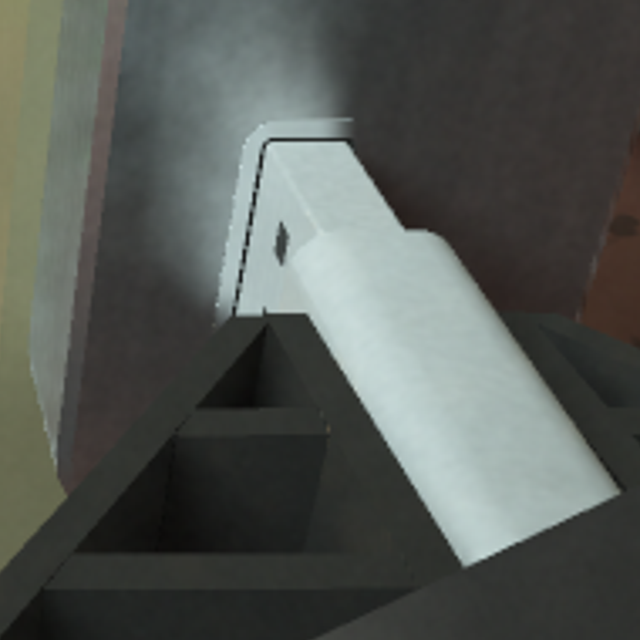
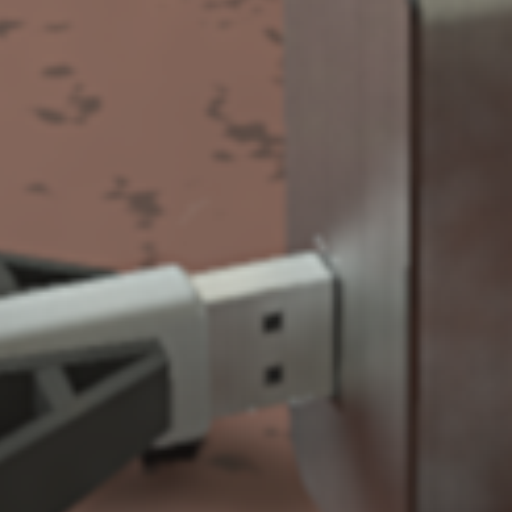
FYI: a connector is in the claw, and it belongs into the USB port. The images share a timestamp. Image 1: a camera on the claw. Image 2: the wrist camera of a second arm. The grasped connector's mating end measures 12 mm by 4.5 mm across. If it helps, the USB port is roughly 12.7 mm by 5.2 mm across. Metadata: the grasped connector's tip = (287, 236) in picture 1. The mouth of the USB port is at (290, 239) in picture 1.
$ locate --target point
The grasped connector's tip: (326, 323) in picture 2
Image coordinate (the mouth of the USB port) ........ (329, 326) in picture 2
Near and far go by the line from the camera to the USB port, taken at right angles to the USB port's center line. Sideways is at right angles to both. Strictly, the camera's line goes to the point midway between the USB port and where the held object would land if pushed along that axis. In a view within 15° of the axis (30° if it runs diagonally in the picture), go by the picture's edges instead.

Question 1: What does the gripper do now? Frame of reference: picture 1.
It's lined up and straight, so guide it straight in.
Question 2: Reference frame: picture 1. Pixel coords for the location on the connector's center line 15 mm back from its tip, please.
(365, 379)
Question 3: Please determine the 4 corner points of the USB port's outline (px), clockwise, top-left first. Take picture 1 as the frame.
(262, 137), (357, 136), (315, 335), (227, 335)
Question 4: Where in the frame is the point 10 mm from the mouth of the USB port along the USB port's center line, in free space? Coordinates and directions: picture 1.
(339, 330)
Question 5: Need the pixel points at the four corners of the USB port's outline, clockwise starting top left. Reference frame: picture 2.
(317, 248), (339, 277), (340, 404), (319, 373)
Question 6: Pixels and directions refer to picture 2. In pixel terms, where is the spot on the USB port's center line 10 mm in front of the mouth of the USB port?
(219, 348)
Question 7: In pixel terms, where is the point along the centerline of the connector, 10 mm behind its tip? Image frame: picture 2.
(216, 345)
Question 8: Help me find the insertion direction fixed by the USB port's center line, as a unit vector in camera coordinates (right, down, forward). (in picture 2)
[0.94, -0.16, 0.31]
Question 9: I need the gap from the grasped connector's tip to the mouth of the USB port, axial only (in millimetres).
0.2
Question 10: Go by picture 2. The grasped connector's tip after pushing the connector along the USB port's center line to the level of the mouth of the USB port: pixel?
(328, 322)
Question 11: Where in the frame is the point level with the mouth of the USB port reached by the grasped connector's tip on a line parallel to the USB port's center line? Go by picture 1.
(287, 235)
